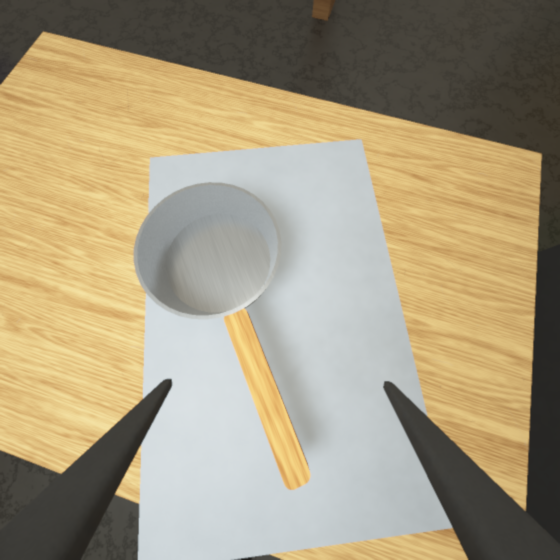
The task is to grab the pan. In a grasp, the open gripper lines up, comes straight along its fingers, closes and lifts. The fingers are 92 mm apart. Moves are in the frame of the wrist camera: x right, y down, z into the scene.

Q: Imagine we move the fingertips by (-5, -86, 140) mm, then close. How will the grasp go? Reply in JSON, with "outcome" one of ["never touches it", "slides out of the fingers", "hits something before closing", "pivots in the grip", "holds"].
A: {"outcome": "pivots in the grip"}

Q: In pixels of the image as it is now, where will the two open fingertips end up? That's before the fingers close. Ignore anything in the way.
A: (227, 237) and (320, 239)

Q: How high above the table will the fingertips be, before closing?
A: 41 mm

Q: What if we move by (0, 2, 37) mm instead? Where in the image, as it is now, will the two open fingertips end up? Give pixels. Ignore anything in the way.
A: (199, 360) and (357, 362)

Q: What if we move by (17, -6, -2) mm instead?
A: (209, 369) and (425, 371)

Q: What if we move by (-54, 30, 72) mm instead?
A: (140, 382) and (267, 384)

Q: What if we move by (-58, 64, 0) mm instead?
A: (39, 528) and (251, 530)

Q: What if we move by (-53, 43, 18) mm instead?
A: (82, 453) and (264, 455)

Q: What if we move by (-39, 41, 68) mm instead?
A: (158, 400) and (289, 401)
